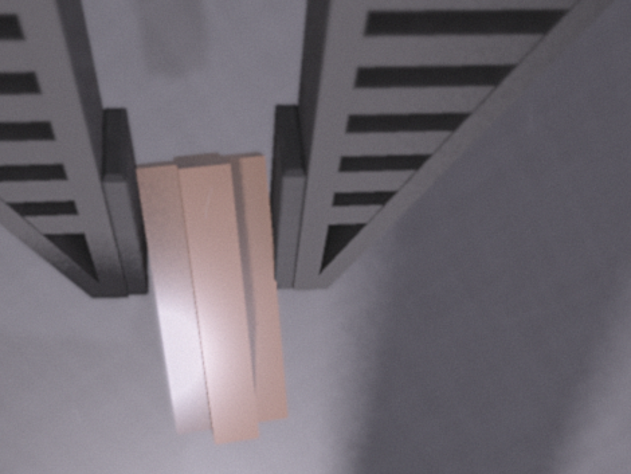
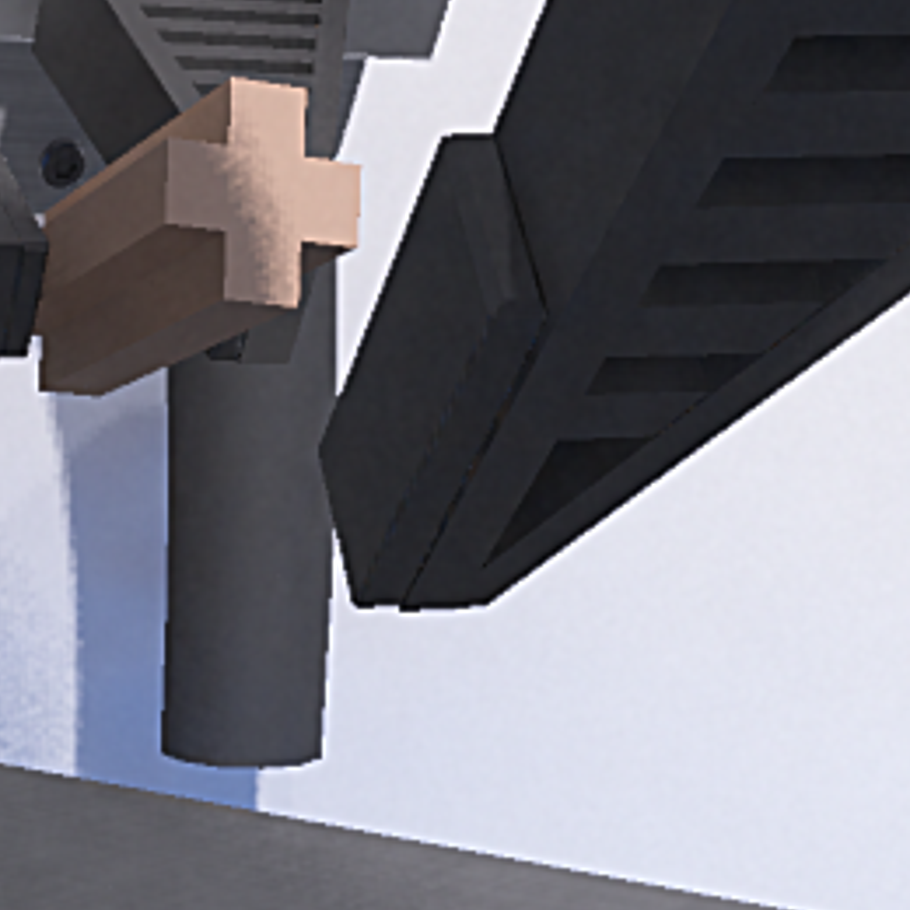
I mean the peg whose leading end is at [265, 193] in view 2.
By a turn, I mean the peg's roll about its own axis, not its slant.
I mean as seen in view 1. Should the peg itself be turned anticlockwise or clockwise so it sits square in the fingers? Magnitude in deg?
Clockwise, 4 degrees
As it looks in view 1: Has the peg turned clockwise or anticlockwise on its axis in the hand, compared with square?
Anticlockwise
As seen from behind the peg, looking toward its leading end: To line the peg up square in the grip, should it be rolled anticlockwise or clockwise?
Clockwise
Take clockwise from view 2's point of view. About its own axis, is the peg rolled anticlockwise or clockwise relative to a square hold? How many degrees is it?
Clockwise, 4 degrees
